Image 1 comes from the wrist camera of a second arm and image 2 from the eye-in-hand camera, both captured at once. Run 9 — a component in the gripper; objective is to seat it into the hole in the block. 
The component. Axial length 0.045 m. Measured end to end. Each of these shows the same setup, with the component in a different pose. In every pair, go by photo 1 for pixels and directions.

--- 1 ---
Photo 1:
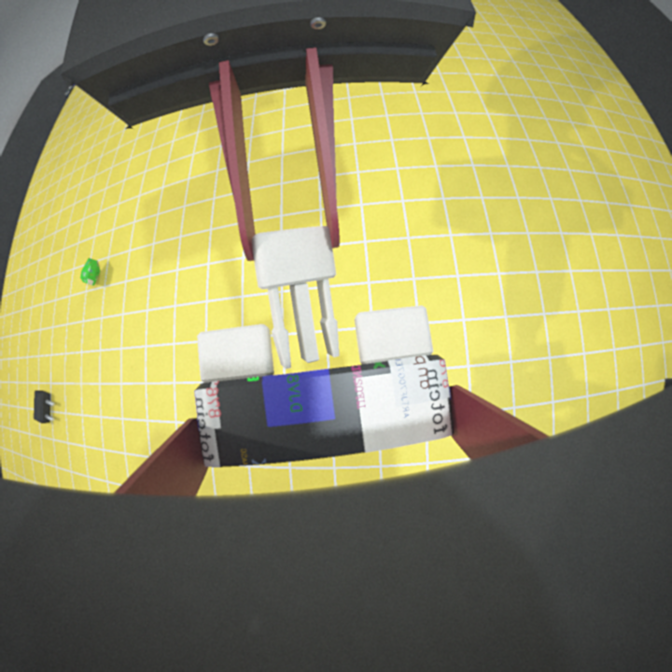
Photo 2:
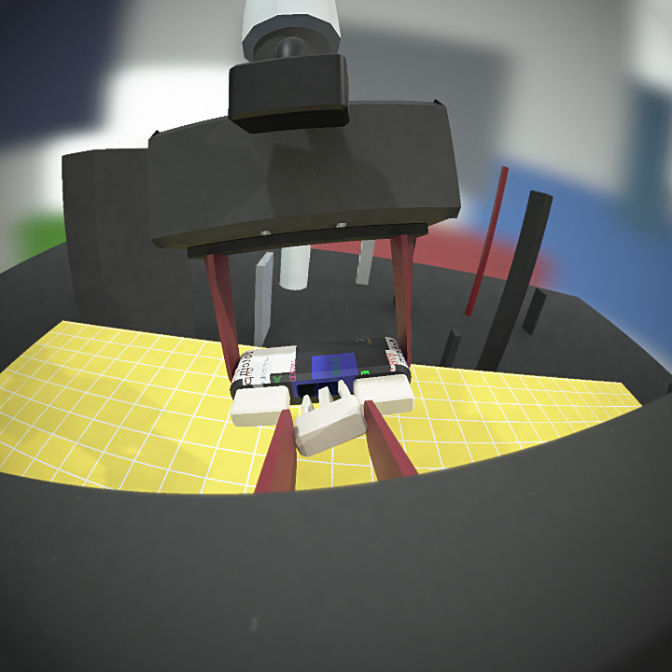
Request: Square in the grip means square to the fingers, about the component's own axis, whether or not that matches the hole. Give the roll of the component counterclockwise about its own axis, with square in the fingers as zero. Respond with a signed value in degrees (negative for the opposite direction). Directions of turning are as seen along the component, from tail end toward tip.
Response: 17.9
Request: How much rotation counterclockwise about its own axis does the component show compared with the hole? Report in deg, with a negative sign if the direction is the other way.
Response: 17.9
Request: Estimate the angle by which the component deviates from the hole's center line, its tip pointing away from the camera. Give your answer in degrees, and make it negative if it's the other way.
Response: 20.3
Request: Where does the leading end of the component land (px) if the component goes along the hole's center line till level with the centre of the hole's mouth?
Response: (311, 371)

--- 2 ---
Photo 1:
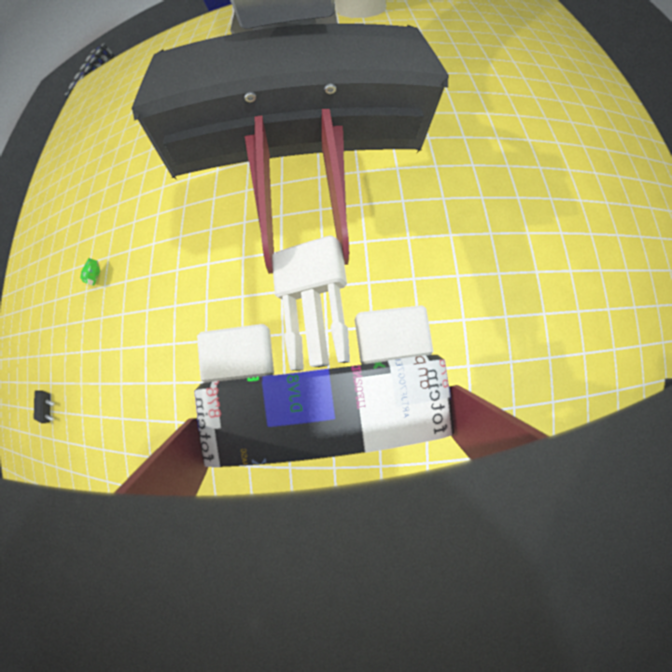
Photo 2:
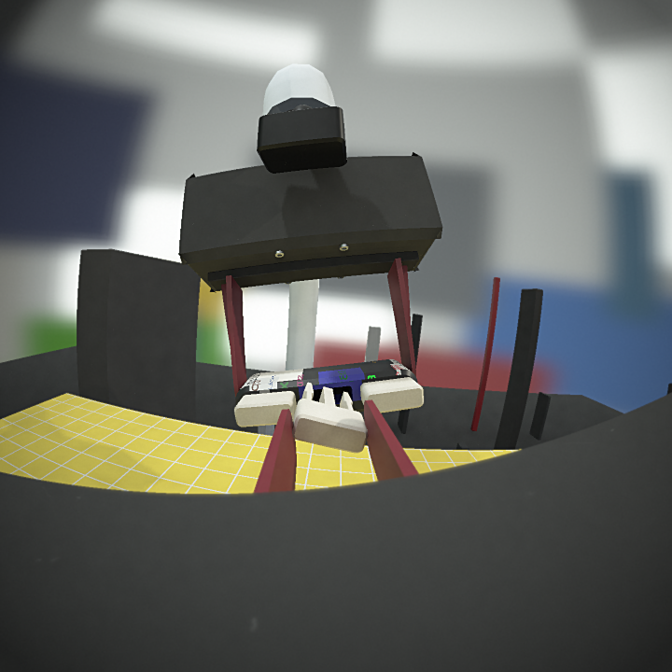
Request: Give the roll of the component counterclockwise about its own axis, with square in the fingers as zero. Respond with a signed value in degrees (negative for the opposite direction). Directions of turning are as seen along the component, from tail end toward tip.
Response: -21.7
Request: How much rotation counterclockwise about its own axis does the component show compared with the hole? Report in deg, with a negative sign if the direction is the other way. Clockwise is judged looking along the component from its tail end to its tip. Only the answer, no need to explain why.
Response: -21.7
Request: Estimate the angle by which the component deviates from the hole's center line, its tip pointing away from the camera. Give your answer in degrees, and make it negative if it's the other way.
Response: -2.4
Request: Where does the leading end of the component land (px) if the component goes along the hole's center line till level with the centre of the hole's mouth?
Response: (320, 370)

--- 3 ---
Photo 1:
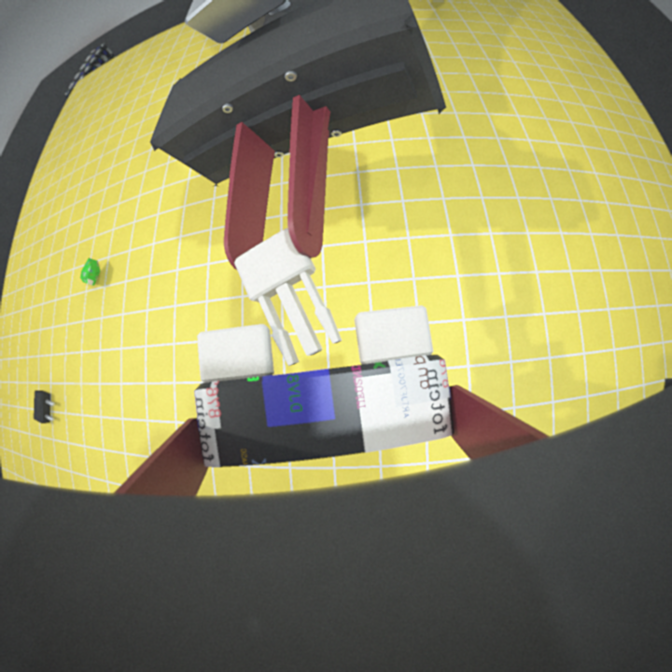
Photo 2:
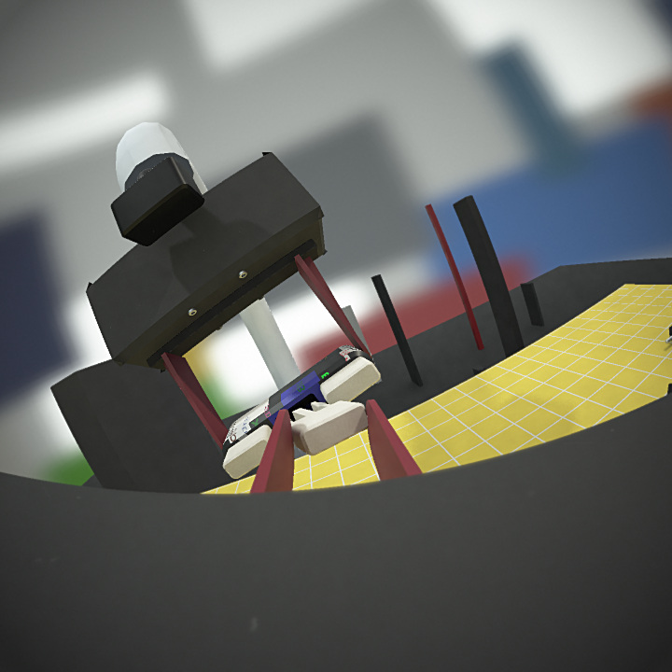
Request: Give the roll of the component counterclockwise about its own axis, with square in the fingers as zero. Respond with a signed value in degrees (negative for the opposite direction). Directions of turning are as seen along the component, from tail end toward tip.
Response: 15.5
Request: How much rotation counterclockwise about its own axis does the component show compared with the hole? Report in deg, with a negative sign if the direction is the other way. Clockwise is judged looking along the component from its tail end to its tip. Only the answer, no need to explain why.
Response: -16.0
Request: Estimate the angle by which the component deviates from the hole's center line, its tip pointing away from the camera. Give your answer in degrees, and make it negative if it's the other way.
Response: 0.9
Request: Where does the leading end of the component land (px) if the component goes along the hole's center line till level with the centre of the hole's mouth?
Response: (317, 370)

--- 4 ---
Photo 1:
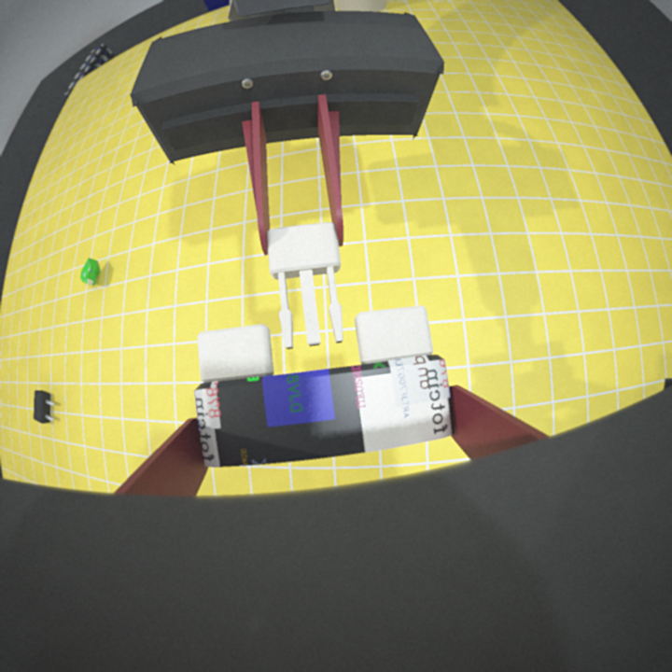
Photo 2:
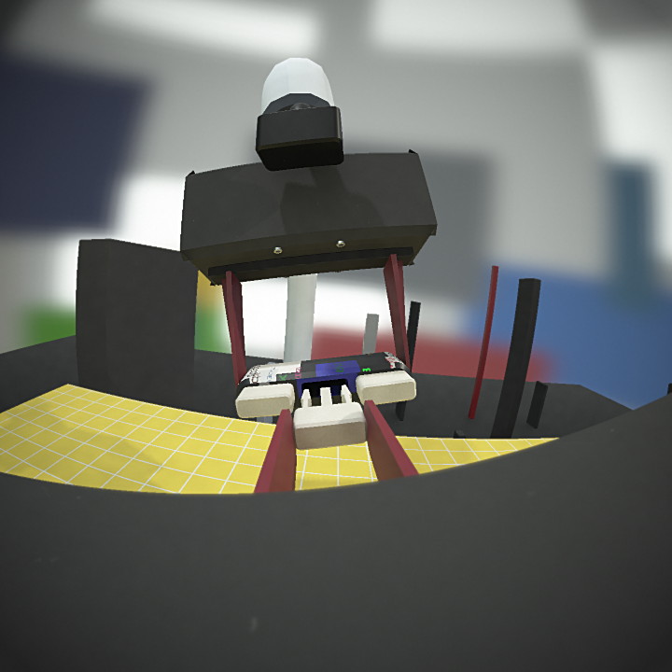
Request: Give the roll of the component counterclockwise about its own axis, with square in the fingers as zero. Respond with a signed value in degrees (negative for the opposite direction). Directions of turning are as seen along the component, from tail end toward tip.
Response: 0.0
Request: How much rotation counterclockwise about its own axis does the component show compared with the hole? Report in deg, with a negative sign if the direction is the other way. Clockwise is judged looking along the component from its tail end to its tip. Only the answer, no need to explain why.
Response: 0.0
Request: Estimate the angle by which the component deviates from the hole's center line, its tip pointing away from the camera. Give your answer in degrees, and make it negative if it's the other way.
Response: 0.0
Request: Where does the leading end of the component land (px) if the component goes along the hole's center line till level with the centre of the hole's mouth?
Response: (317, 370)

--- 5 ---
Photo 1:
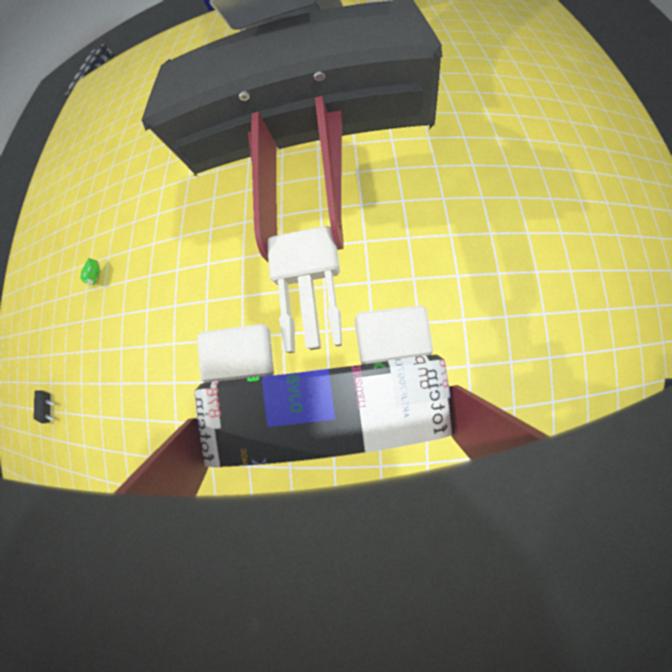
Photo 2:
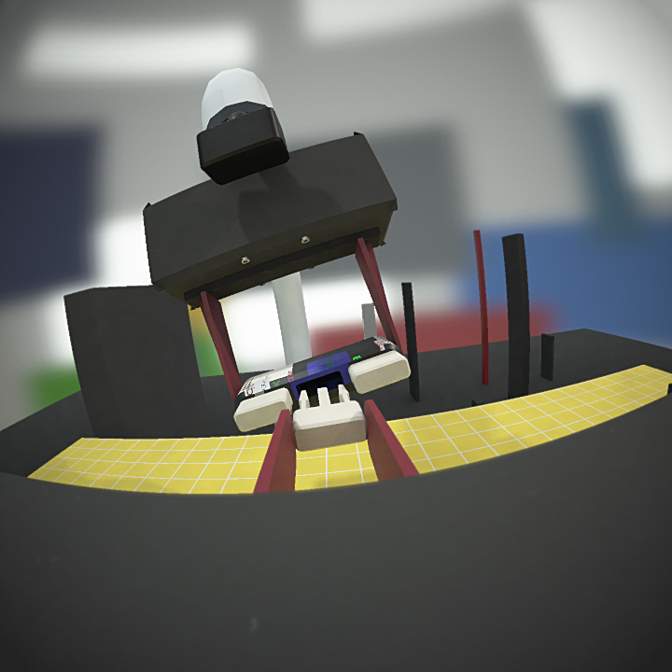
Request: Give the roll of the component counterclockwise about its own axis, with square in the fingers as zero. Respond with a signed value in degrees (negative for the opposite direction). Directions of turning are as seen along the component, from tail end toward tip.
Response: 2.6
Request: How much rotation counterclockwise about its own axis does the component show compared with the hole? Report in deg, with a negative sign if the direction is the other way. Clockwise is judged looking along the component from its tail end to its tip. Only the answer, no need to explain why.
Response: -9.9
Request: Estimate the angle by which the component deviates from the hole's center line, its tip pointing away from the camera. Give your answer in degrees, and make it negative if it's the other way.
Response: -0.5
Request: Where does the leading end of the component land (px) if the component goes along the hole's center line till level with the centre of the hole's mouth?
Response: (316, 371)

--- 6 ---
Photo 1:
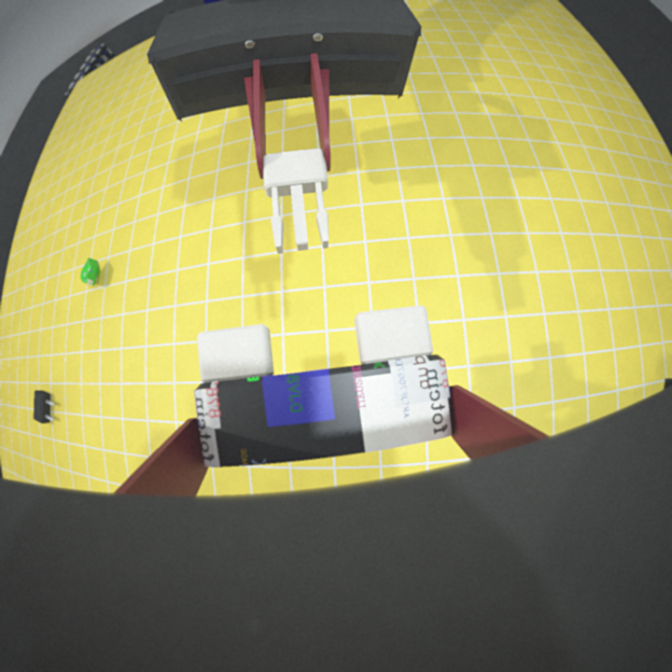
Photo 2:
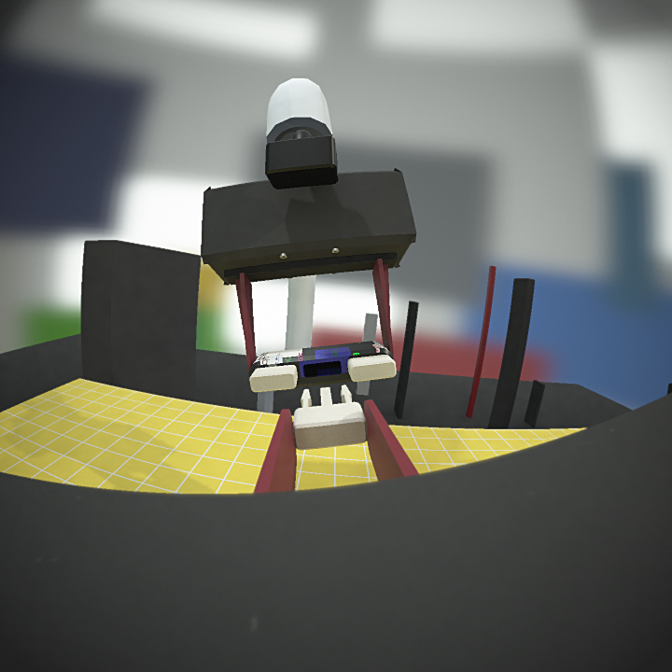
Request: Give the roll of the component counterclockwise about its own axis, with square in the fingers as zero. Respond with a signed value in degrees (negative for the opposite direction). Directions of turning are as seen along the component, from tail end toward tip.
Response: 0.0
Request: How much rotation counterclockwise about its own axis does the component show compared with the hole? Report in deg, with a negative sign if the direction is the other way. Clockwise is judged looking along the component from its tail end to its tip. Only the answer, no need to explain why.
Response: 0.0
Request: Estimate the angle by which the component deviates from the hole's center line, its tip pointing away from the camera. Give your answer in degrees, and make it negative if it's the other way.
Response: 0.0
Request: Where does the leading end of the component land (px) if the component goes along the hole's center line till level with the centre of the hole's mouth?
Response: (316, 370)
